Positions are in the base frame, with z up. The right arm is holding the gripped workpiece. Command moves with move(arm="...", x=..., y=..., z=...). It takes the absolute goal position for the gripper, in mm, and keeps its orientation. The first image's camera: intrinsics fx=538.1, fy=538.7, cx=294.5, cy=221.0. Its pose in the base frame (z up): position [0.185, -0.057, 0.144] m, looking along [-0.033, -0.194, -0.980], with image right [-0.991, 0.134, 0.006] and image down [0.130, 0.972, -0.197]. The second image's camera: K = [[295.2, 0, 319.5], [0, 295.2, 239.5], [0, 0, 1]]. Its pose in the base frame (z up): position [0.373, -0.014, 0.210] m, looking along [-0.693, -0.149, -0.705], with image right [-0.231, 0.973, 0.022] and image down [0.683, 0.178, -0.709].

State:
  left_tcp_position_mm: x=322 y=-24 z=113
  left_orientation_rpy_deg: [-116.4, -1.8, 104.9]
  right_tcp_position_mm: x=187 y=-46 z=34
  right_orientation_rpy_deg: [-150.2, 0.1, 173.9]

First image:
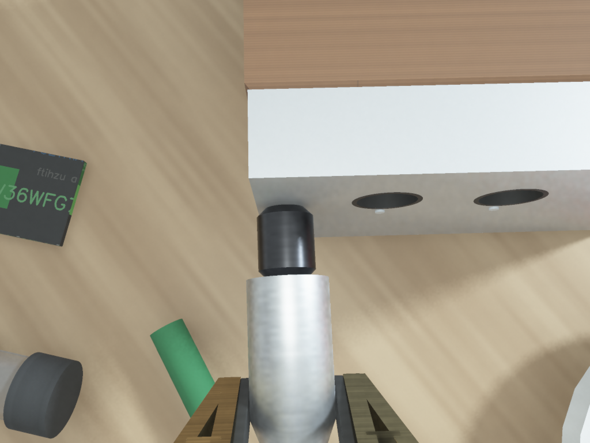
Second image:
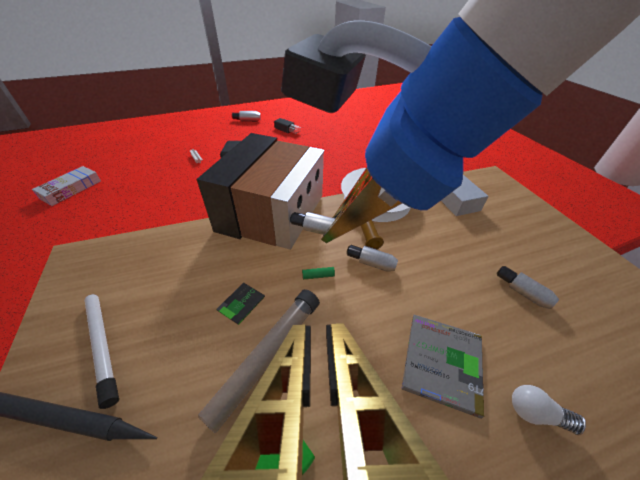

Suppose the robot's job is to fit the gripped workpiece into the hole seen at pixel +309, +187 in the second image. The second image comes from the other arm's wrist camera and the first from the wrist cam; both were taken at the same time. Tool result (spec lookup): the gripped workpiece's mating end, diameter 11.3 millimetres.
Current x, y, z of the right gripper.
x=187 y=-46 z=34
